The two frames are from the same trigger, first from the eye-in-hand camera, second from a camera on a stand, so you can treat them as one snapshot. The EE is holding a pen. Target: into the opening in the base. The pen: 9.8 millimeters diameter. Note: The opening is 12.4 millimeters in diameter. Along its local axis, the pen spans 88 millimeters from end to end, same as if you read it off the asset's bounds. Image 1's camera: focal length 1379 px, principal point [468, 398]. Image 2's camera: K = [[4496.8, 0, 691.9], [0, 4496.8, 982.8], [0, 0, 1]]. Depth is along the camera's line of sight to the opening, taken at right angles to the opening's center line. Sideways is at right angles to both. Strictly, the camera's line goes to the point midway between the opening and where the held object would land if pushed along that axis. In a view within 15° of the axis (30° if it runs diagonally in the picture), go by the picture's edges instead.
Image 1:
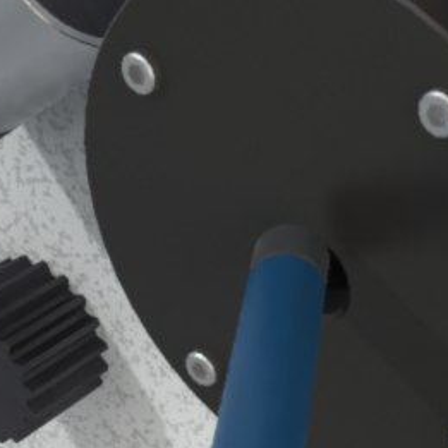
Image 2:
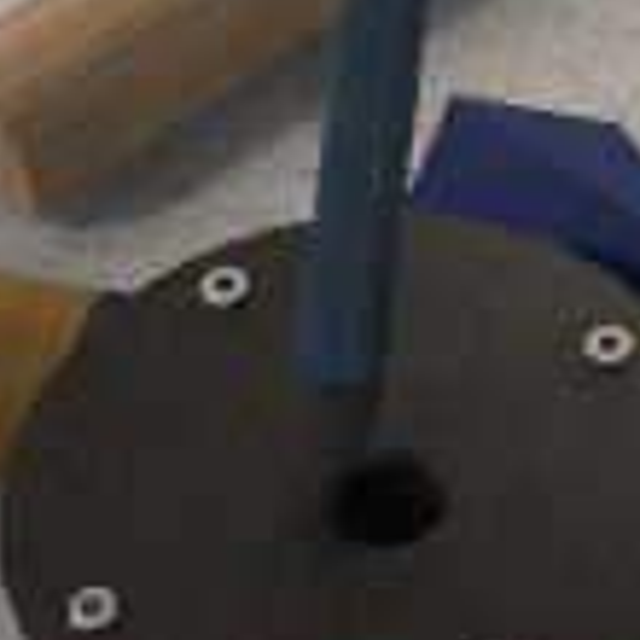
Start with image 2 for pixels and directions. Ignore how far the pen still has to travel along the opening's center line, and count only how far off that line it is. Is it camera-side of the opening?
No.

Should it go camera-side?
Yes.

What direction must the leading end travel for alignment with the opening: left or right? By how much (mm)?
right, 4.8 mm

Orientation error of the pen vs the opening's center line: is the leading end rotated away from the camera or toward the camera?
toward

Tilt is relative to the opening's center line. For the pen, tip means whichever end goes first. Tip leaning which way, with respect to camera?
Toward the camera.

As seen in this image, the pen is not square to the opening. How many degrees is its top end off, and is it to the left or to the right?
17 degrees, to the right

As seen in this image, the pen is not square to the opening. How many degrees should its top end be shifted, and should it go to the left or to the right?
17 degrees, to the left
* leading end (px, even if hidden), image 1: [292, 252]
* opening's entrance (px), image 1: [306, 277]
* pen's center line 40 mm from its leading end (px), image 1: [259, 441]
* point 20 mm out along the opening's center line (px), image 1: [212, 344]
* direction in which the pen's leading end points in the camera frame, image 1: [-0.01, -0.59, 0.81]
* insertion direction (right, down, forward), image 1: [0.51, -0.49, 0.71]
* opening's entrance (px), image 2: [386, 497]
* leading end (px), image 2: [331, 442]
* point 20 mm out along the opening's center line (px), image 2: [362, 381]
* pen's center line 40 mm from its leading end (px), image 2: [372, 96]
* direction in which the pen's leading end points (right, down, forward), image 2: [-0.15, 0.87, 0.47]
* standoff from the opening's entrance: 5.0 mm
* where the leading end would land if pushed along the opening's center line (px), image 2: [337, 470]
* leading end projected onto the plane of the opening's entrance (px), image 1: [315, 237]
